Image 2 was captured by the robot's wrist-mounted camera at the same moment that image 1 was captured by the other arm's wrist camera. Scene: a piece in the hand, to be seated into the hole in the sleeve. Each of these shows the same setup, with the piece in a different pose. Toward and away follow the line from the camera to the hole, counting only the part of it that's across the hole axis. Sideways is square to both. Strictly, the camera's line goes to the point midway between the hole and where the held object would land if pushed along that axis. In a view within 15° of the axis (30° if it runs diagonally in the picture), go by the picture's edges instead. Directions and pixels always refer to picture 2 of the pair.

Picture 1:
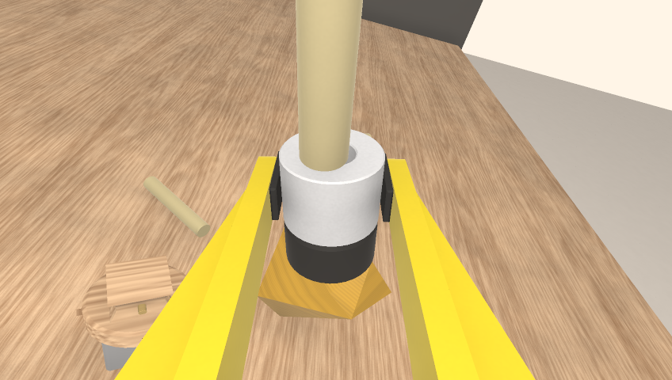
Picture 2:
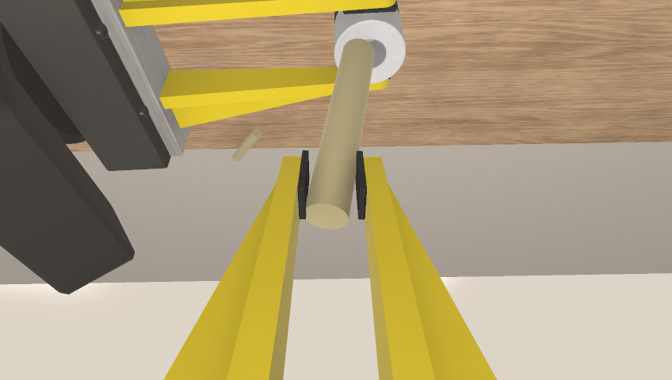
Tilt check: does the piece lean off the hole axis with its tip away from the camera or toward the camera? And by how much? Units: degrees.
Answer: Toward, 1 degree

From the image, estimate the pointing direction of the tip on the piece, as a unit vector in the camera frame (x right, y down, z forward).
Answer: [0.15, -0.79, 0.59]

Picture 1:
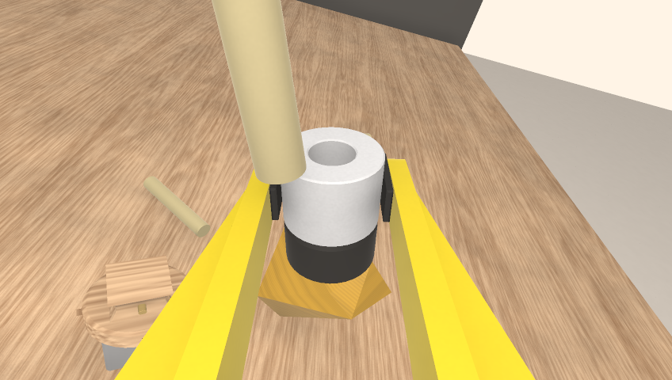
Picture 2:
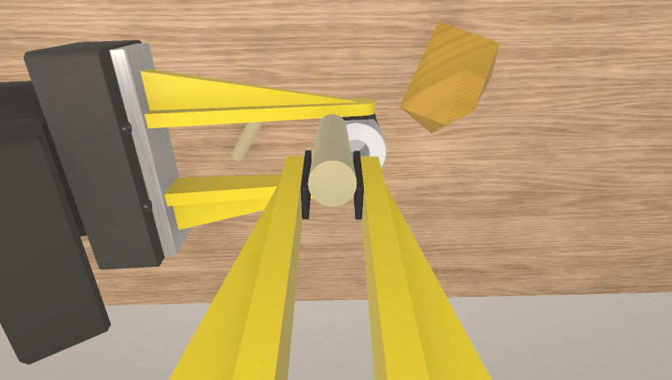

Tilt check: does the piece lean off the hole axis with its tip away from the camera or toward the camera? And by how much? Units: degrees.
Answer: Away, 6 degrees

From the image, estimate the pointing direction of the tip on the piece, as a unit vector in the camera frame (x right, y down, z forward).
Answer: [-0.01, -0.33, 0.94]

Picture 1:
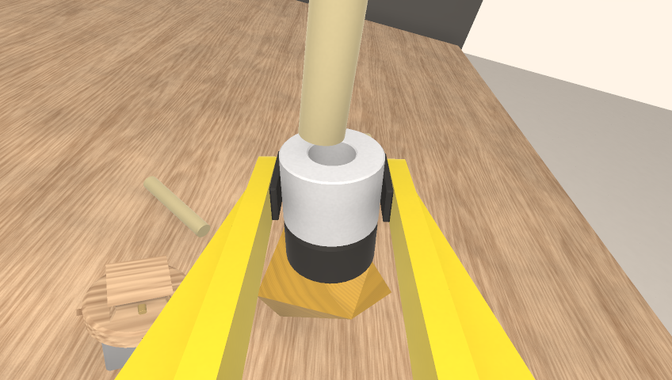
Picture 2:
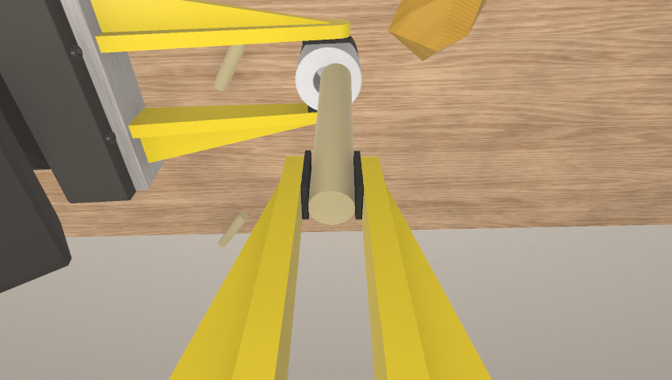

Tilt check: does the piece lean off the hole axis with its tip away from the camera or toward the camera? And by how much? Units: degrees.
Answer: Toward, 6 degrees

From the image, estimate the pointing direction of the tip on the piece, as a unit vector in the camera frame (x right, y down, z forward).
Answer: [0.01, -0.66, 0.75]

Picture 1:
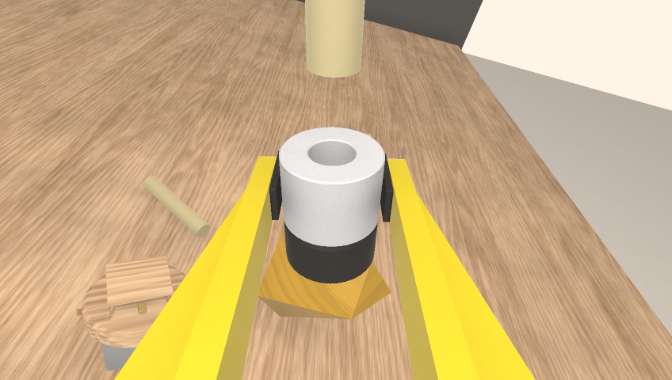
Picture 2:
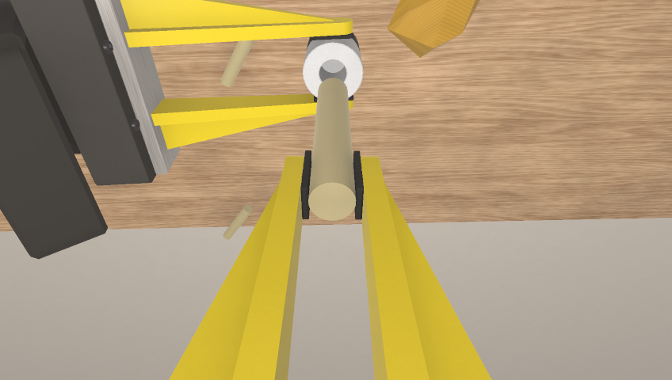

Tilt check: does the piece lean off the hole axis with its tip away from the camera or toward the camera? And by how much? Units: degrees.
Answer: 0 degrees

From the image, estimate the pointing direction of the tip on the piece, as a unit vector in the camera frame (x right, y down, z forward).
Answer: [0.00, -0.58, 0.82]

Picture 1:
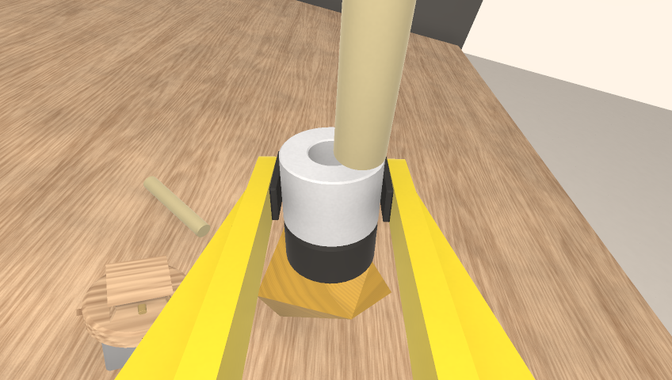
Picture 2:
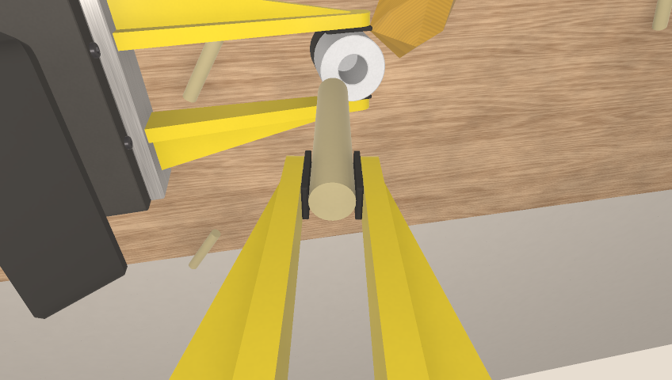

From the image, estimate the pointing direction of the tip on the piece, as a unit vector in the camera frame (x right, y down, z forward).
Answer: [0.00, -0.58, 0.82]
